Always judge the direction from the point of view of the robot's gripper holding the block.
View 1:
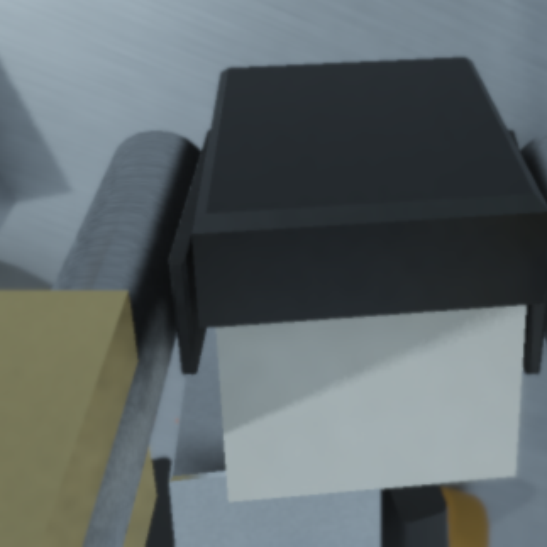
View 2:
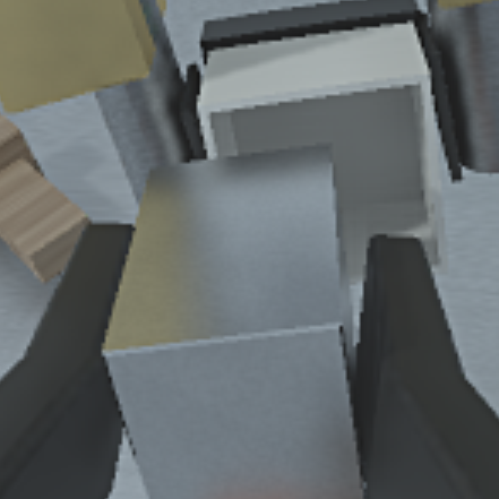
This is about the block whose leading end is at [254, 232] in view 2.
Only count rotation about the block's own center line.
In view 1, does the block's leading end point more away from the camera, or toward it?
Toward
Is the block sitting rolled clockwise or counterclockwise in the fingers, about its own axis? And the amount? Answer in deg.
Counterclockwise, 11°
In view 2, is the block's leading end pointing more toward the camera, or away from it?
Away
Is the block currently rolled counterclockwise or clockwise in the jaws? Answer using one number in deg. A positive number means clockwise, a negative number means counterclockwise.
-11
